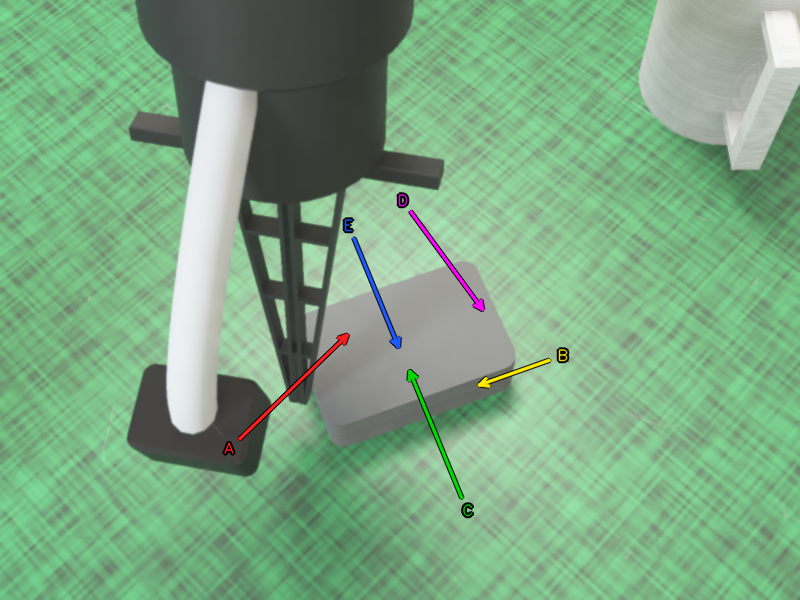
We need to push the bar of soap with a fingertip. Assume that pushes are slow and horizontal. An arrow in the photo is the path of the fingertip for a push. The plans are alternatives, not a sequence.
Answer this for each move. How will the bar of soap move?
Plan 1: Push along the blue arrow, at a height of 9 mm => It slides along with almost no turn.
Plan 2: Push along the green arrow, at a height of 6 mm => It slides along with almost no turn.
